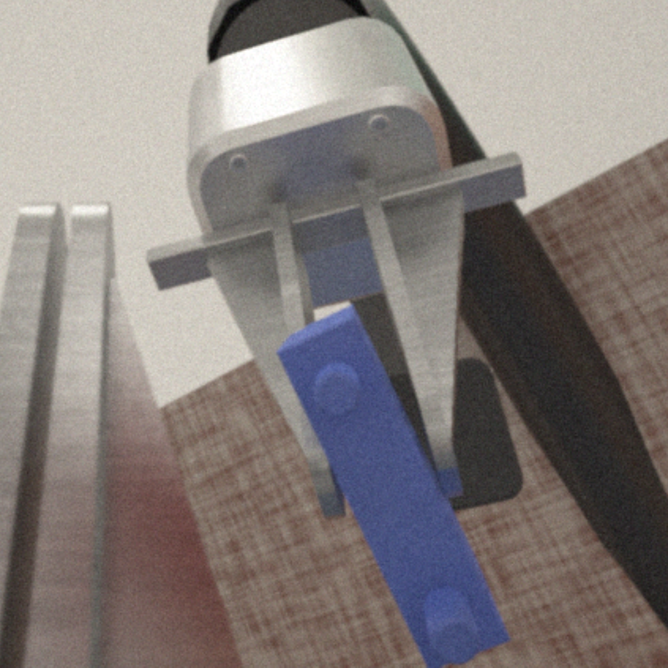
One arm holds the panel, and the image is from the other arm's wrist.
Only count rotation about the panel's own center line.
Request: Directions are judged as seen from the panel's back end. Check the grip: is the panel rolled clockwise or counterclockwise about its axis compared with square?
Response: clockwise
